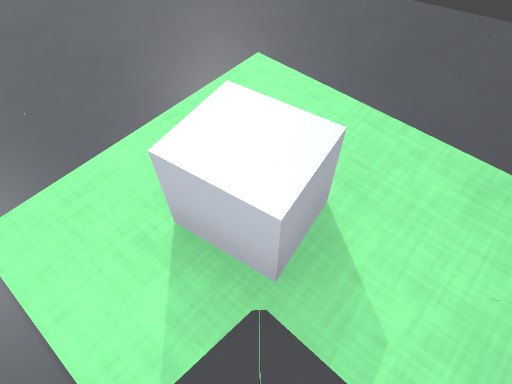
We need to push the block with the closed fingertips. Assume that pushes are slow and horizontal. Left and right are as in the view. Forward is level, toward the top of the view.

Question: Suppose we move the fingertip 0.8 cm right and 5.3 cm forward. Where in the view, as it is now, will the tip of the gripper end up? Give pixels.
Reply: [274, 215]

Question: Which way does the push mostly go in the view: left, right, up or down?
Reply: up

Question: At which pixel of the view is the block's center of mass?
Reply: [251, 179]

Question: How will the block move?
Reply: It slides, and turns counterclockwise by about 20° (seen from above).

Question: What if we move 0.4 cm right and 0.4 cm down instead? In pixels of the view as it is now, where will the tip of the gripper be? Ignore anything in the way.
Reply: [268, 327]

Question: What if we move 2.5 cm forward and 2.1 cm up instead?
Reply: [259, 245]

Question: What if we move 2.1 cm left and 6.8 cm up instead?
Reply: [175, 245]

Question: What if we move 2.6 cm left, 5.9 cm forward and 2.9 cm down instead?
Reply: [214, 234]

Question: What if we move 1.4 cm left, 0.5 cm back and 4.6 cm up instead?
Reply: [210, 298]

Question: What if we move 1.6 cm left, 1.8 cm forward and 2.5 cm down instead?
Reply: [228, 302]
